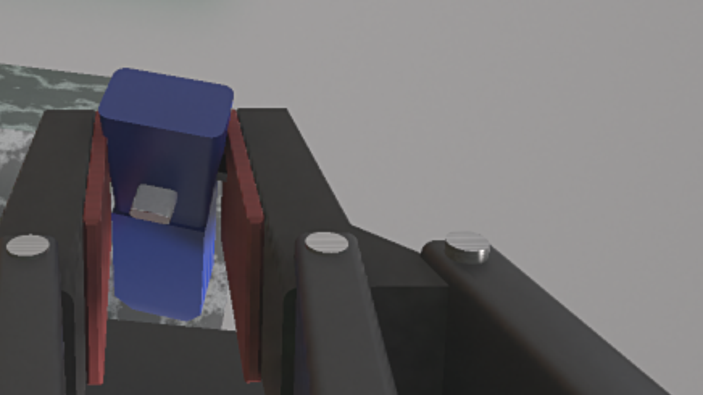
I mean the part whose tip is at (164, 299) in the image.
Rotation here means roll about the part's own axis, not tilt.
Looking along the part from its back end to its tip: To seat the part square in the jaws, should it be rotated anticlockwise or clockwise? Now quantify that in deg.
Anticlockwise, 15°

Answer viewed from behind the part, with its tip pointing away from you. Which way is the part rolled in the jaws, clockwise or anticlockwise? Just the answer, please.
Clockwise

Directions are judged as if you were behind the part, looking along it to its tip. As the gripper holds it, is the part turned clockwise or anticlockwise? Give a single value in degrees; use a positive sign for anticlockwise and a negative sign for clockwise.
-15
